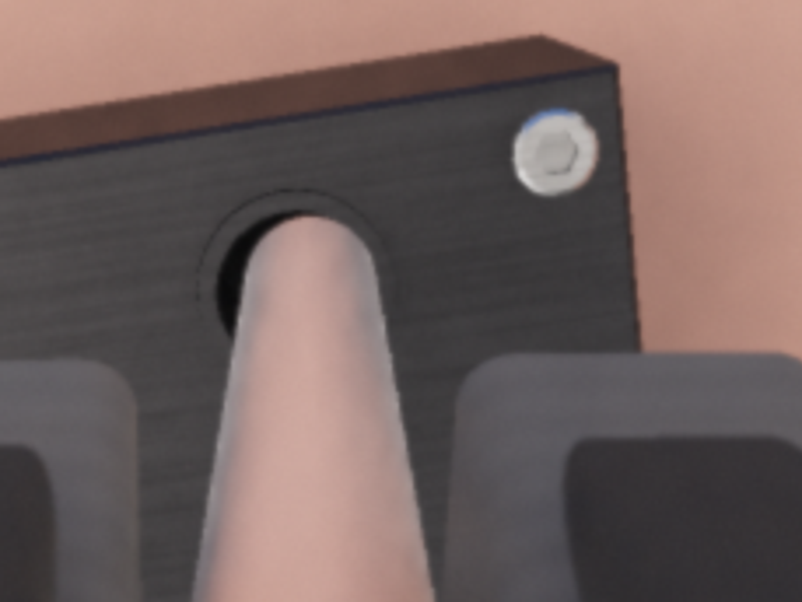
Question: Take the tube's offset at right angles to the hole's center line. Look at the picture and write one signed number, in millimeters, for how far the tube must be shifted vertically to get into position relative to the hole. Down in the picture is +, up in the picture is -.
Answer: +4.9 mm
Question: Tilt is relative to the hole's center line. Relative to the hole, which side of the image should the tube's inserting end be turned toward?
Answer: Left
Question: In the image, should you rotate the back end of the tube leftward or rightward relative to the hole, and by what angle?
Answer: Rightward, 3°
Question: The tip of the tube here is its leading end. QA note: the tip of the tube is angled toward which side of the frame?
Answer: Right
